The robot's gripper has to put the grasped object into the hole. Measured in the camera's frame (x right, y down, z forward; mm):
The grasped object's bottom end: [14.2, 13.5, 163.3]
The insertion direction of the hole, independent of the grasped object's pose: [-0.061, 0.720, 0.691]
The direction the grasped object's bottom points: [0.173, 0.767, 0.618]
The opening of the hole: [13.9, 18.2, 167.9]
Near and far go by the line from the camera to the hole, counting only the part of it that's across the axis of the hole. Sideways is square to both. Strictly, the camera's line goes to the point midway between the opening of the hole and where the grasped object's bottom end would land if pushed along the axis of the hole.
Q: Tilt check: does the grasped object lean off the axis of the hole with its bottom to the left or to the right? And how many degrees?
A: 14 deg right
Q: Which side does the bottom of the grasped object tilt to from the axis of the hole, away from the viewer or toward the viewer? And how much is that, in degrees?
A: 2 deg toward
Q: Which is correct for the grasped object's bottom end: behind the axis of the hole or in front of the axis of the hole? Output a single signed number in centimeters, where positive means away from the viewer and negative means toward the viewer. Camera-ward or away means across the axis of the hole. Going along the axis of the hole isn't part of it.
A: -0.01
